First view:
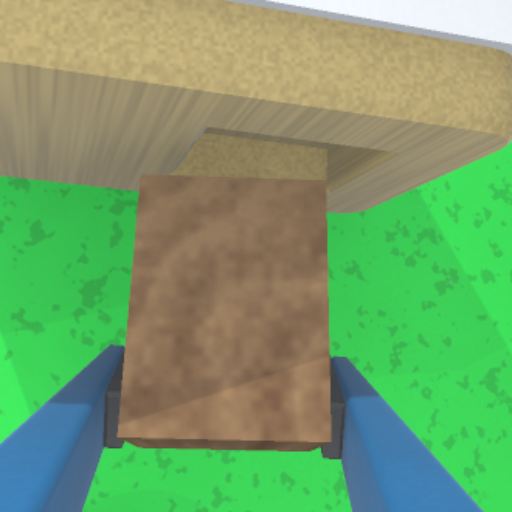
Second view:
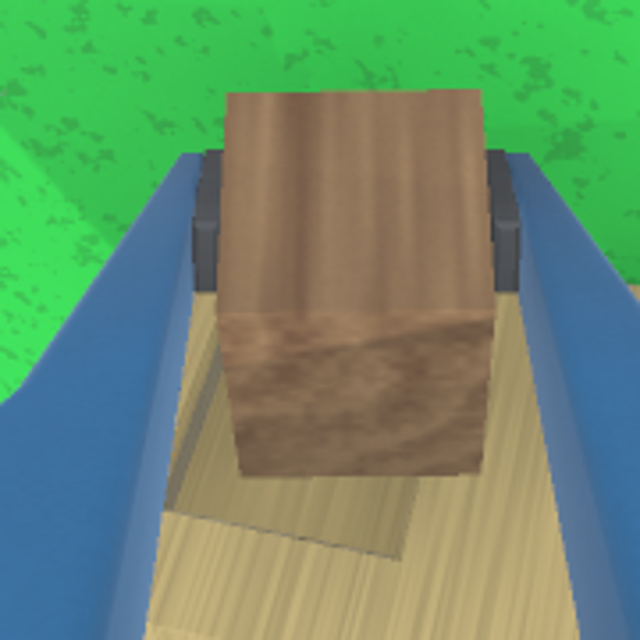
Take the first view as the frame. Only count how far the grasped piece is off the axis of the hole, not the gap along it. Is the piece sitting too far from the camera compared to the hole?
Yes
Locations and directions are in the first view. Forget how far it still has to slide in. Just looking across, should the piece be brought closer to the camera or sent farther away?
closer
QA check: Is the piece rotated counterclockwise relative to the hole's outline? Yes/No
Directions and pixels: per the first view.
Yes
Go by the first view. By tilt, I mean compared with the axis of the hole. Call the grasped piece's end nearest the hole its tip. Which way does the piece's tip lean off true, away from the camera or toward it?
Away
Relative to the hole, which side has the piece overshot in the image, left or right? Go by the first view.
Left
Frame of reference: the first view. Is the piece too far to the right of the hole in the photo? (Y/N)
N
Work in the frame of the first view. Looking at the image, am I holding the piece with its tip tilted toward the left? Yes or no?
Yes
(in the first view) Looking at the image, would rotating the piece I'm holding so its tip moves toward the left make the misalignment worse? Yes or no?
Yes
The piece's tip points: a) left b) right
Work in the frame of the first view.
a
